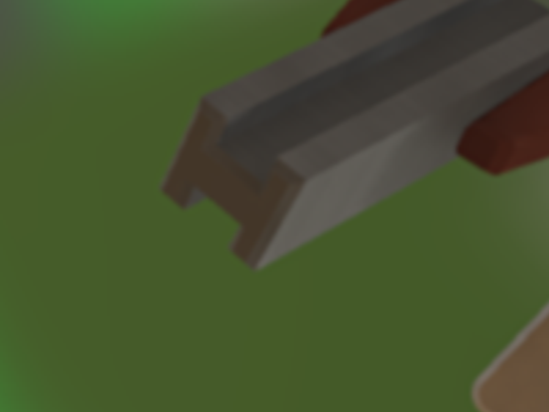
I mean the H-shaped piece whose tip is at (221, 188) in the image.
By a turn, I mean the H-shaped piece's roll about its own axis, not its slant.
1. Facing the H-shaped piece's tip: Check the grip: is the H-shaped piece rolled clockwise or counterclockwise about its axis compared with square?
clockwise
